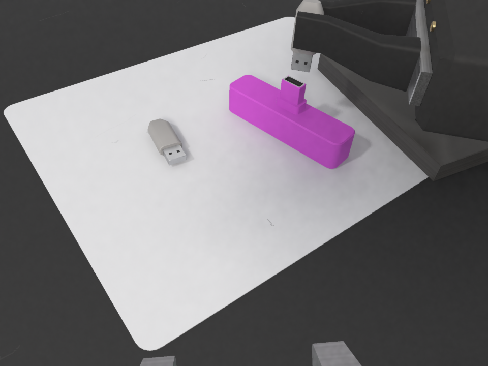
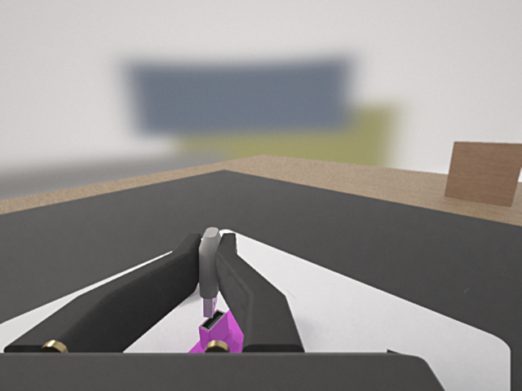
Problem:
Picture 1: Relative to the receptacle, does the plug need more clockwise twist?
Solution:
Yes.
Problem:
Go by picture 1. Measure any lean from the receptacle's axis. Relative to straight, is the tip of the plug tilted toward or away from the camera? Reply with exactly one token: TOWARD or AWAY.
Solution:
TOWARD
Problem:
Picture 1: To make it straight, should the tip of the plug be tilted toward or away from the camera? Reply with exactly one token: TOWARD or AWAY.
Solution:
AWAY
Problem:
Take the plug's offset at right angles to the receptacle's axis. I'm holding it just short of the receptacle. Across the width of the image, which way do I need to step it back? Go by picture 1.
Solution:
To the left.
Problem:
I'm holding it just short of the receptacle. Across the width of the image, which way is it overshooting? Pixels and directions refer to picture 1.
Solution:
To the right.
